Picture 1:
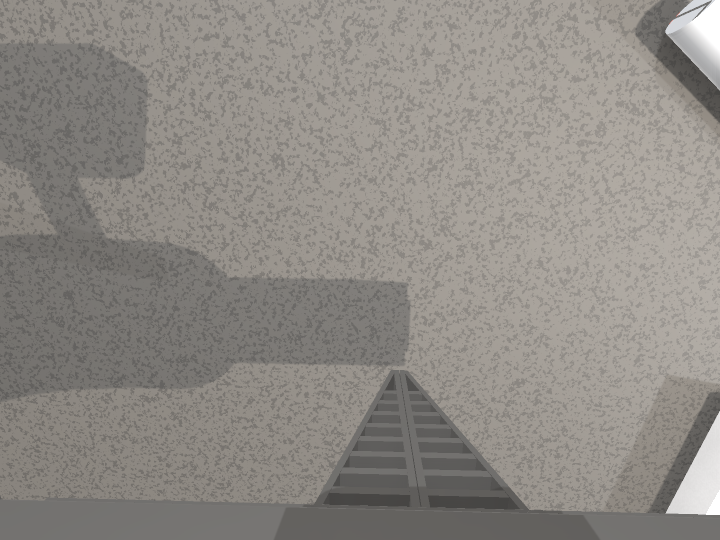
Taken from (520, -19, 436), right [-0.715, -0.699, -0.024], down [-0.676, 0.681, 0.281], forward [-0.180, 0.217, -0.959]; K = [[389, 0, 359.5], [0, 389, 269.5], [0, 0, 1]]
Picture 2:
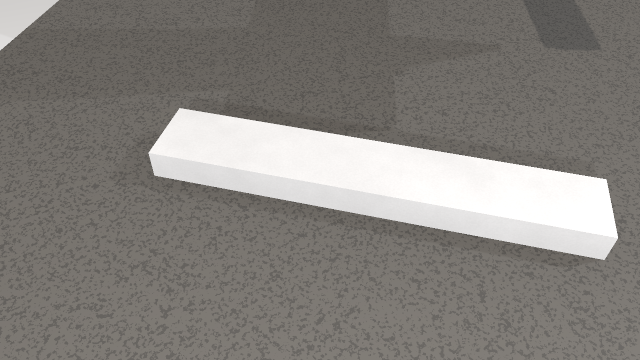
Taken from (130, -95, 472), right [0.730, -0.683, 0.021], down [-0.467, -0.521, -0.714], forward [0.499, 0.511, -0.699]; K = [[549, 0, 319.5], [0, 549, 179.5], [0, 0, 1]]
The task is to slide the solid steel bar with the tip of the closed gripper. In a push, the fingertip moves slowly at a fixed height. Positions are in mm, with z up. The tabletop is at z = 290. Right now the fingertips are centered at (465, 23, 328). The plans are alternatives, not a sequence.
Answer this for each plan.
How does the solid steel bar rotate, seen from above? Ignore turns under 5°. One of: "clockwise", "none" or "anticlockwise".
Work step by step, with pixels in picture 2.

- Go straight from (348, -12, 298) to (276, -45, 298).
Center of mass: (373, 177)
Path: (516, 138) to (489, 255)
Looking along the push, its line passes 57 mm left of the center of mass.
Pushing on the left turns it clockwise.
Answer: clockwise

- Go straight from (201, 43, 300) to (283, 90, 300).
Center of mass: (373, 177)
Path: (207, 223) to (285, 95)
Looking along the push, its line passes 58 mm left of the center of mass.
Pushing on the left turns it clockwise.
Answer: clockwise

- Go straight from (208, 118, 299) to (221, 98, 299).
Center of mass: (373, 177)
Path: (131, 131) to (177, 139)
The line of the push goes through the center of mass.
That leaves almost no lever to turn it.
Answer: none
